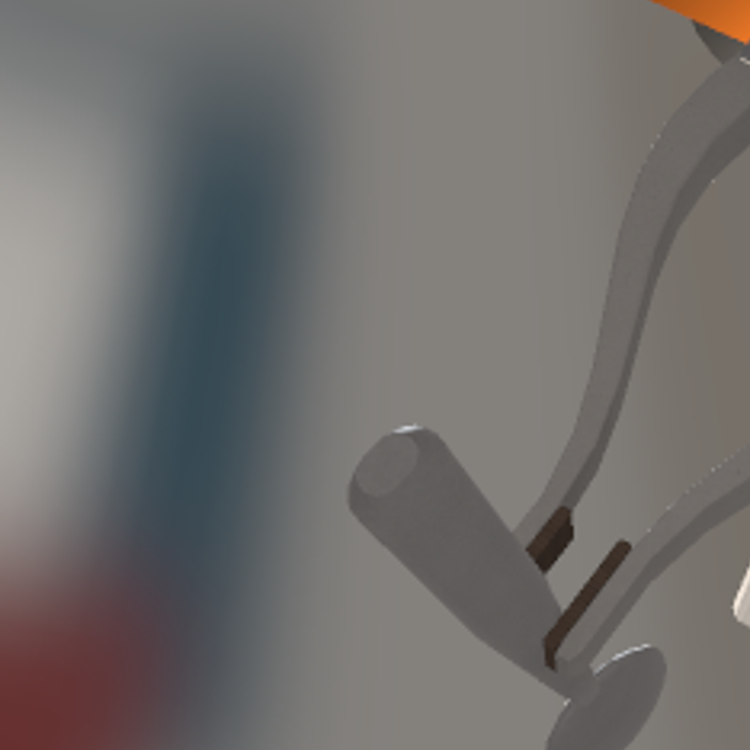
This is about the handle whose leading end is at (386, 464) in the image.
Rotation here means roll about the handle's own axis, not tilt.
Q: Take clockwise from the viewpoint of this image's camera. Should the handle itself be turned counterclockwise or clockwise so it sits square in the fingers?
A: Counterclockwise

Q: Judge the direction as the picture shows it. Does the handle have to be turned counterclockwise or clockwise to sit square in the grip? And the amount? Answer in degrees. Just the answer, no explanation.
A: Counterclockwise, 10°

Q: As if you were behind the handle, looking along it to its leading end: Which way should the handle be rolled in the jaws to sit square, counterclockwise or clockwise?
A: Clockwise
